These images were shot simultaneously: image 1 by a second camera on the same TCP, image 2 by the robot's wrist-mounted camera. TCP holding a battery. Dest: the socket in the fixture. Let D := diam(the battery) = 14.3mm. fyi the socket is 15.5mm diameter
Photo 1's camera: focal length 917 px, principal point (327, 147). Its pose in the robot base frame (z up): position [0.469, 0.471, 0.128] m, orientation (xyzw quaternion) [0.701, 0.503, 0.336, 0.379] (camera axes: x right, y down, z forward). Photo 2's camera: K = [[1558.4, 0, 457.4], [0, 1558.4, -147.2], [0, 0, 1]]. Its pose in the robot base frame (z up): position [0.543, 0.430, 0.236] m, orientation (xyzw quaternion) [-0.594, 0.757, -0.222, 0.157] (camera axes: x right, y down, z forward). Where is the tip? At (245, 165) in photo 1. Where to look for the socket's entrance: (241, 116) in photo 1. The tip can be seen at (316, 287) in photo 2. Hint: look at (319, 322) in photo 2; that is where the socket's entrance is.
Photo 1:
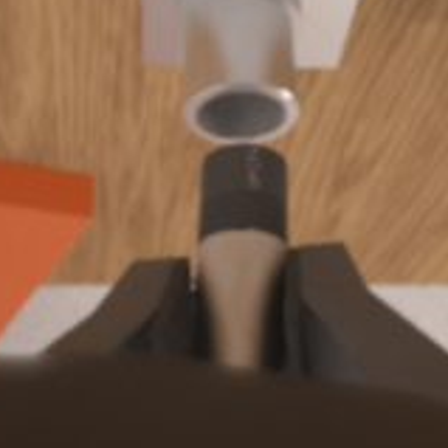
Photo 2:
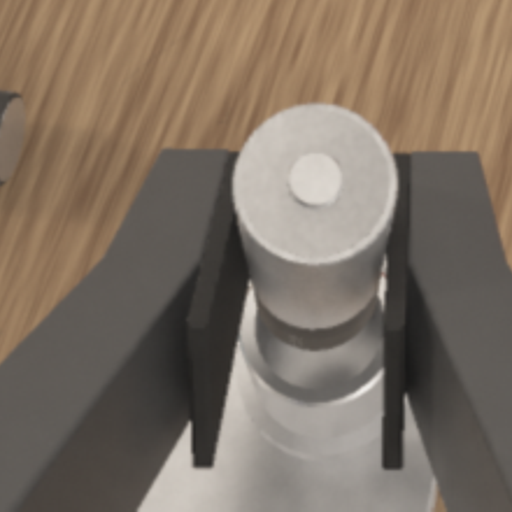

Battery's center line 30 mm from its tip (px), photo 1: (241, 336)
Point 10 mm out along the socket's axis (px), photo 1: (244, 169)
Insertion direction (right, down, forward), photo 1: [-0.09, -0.87, 0.49]
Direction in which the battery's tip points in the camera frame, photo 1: [-0.03, -0.82, 0.57]
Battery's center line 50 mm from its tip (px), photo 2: (315, 182)
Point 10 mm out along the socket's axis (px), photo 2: (315, 299)
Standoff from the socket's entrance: 8.4 mm
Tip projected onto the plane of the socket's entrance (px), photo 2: (320, 307)
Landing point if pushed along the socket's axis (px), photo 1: (242, 122)

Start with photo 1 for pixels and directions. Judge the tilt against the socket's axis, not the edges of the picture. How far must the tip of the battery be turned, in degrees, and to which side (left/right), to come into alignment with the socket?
4 degrees, left

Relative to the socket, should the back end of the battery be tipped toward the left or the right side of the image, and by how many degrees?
Toward the right side, 4 degrees

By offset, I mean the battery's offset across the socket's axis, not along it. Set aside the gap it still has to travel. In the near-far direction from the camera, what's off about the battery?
It's too far from the camera.

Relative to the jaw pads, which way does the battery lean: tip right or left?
Right

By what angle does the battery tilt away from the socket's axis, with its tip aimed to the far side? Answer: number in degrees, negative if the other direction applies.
6

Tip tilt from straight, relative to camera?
6° away from the camera.

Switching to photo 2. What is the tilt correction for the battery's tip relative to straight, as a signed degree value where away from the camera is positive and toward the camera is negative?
-6°

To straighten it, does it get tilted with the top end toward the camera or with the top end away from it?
Top away
